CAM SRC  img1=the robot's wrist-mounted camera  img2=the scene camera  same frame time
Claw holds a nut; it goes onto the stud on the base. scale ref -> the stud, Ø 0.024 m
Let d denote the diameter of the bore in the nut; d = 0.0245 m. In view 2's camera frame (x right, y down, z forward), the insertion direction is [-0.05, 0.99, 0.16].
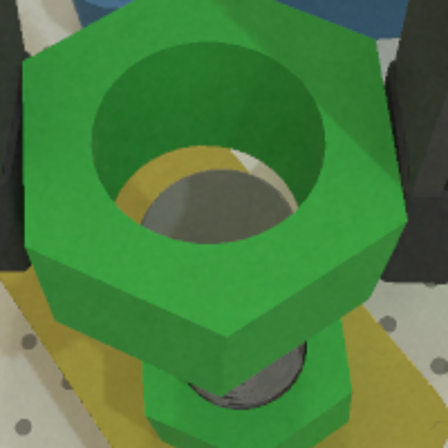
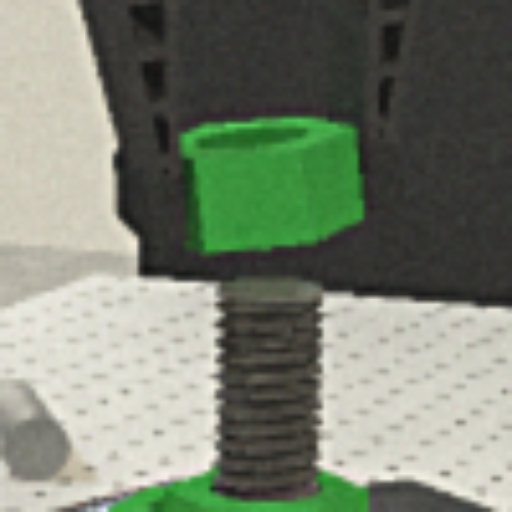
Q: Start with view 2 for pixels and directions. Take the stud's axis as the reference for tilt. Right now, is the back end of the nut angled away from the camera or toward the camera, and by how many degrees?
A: Toward the camera, 3 degrees

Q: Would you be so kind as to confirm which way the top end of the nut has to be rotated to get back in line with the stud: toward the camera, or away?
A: Away

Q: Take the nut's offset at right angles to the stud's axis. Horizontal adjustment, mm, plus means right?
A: 2 mm

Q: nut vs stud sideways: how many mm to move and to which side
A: 2 mm, right

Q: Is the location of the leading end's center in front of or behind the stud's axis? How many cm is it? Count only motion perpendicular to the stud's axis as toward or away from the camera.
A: Behind, 0.5 cm

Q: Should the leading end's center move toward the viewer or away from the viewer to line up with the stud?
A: Toward

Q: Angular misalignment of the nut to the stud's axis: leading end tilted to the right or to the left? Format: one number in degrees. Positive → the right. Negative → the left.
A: +7

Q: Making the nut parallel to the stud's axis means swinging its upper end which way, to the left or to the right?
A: Right

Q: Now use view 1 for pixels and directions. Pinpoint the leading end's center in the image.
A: x=205, y=229

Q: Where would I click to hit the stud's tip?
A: x=216, y=237

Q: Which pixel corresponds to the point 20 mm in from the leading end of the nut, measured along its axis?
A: x=208, y=140

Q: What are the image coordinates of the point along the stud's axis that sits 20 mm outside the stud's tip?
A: x=198, y=160

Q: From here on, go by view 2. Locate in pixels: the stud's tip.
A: x=270, y=287

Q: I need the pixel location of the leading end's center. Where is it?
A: x=262, y=229

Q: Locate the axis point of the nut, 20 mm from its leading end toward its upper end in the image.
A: x=251, y=139

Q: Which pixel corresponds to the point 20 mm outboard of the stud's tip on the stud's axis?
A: x=271, y=196

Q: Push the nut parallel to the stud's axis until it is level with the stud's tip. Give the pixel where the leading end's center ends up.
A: x=261, y=283

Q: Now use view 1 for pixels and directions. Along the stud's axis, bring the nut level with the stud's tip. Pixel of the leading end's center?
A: x=215, y=270
